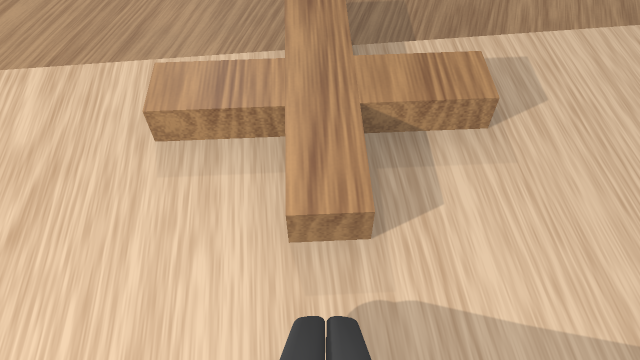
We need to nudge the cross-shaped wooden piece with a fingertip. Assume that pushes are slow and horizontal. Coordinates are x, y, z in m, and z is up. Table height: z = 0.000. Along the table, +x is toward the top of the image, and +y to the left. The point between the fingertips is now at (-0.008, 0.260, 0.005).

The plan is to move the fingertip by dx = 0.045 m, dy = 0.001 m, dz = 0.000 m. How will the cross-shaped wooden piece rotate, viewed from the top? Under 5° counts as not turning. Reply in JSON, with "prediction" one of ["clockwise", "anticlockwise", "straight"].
{"prediction": "straight"}

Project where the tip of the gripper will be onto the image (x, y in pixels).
(321, 151)

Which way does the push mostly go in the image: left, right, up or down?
up

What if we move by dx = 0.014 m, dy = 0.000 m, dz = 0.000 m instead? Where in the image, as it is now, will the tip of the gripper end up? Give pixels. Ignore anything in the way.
(324, 265)

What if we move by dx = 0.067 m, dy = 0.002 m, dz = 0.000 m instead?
(317, 89)
